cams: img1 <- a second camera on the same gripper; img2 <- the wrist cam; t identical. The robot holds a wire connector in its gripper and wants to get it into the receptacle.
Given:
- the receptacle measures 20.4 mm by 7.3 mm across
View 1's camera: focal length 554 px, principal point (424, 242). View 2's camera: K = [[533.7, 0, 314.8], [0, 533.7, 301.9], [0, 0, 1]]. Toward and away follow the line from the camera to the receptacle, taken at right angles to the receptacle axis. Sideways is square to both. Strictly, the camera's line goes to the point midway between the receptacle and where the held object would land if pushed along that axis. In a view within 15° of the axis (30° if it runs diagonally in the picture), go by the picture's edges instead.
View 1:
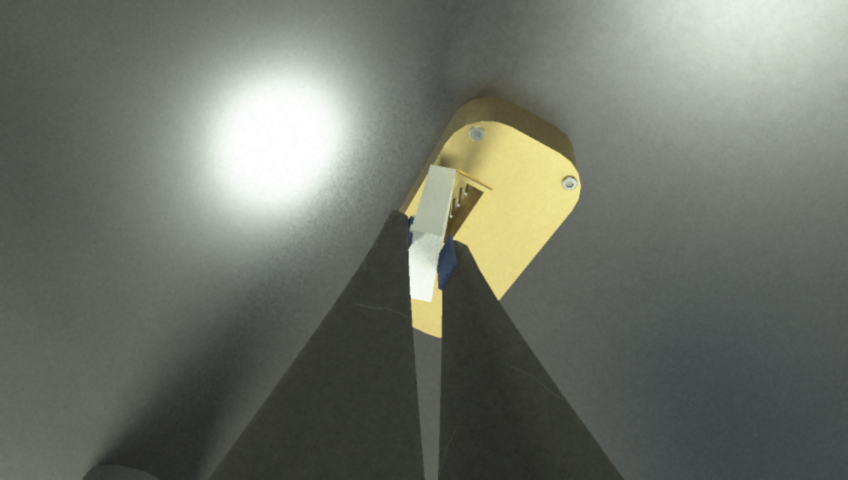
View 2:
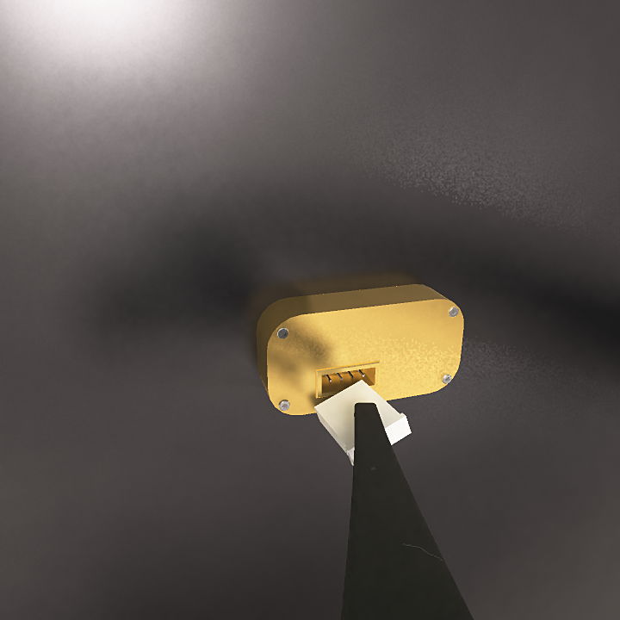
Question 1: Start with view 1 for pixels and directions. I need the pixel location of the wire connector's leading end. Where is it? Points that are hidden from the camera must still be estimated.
(438, 197)
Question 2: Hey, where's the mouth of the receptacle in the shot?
(454, 213)
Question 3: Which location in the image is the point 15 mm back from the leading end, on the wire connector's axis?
(429, 232)
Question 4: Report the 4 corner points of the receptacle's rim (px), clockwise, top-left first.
(460, 179), (484, 192), (448, 245), (425, 234)
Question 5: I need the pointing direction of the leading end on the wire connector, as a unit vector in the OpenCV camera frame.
[0.17, -0.64, 0.75]
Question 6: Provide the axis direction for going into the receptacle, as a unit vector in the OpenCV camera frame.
[0.14, -0.56, 0.81]
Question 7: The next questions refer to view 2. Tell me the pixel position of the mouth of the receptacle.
(348, 380)
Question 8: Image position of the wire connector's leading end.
(340, 399)
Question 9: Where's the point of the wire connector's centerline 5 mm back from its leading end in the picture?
(347, 406)
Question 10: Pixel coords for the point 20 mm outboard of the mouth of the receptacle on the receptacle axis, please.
(370, 409)
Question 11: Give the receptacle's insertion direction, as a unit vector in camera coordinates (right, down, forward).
[-0.30, -0.34, 0.89]
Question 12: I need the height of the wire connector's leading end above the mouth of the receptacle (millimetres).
1.8 mm
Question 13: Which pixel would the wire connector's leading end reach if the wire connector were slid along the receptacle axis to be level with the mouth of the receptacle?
(339, 397)
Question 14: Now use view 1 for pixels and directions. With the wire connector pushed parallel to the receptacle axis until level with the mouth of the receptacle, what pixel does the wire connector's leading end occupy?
(439, 193)
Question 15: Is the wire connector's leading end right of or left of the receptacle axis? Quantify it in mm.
left, 5.0 mm
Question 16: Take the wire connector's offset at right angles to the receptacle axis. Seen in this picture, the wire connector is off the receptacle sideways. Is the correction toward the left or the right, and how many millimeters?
Toward the right, 5.0 mm
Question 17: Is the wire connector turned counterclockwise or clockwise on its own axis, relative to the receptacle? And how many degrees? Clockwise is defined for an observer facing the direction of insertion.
counterclockwise, 20°
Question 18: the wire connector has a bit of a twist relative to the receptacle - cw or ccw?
ccw
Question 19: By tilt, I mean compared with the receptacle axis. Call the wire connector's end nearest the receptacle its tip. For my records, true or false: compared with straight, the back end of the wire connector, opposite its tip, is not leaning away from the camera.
False
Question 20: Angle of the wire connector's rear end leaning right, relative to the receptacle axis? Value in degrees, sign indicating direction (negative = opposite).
-1
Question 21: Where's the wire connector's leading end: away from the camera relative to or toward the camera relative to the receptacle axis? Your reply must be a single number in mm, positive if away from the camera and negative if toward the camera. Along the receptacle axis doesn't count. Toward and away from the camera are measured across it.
-5.3
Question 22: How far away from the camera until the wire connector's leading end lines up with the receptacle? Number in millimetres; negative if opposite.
+5.3
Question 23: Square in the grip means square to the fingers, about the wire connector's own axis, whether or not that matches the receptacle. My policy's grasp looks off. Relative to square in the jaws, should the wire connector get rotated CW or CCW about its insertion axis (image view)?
CW
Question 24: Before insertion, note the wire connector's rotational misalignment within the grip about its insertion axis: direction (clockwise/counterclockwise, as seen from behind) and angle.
Counterclockwise, 20°
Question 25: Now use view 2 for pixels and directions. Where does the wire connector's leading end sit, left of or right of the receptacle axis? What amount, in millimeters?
left, 6.4 mm
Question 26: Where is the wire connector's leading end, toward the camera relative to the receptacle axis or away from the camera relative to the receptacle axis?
away
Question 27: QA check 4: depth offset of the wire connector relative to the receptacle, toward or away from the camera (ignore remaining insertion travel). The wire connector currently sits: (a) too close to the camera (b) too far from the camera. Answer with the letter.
b
